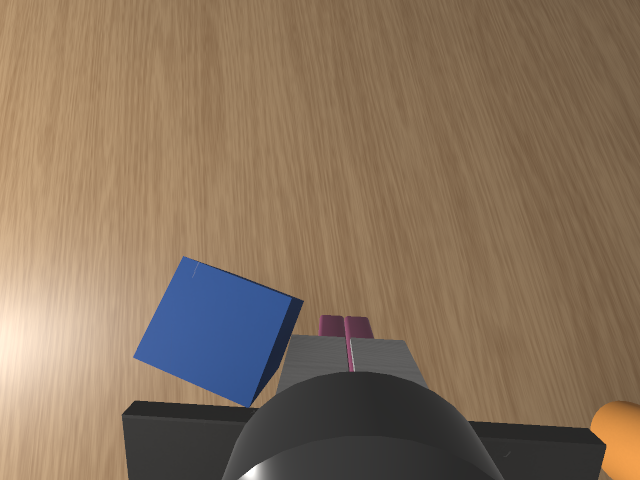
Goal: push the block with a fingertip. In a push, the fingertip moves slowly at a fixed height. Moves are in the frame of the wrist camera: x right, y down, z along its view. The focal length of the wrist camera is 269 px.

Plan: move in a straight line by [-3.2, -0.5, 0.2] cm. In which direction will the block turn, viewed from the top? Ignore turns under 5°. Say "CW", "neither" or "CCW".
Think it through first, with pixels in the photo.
The push goes from [342, 335] to [281, 325].
In the photo, it goes mostly left.
The center of mass is at [239, 322]. Projected to the push's height, it's at [251, 319].
The push's line passes through the center of mass.
Pushing left, through the center of mass, slides it with almost no turn.
Answer: neither
